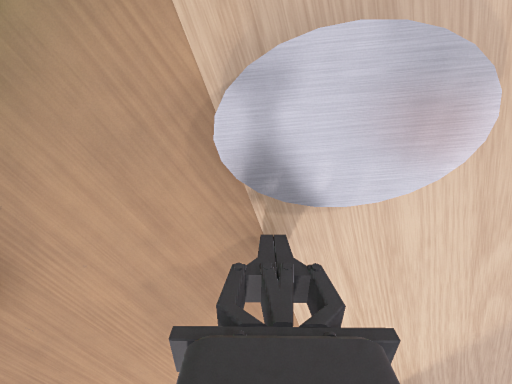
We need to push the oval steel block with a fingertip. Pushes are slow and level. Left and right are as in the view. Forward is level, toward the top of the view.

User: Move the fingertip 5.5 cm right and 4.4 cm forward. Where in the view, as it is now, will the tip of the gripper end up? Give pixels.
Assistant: (369, 185)

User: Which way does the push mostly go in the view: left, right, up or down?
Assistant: right

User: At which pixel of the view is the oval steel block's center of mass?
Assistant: (347, 125)

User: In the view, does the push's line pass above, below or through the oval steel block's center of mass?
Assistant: Below it

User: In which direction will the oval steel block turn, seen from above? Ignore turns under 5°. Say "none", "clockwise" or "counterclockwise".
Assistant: counterclockwise

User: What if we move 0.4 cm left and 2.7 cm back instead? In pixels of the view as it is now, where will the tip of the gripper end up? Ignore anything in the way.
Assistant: (265, 277)
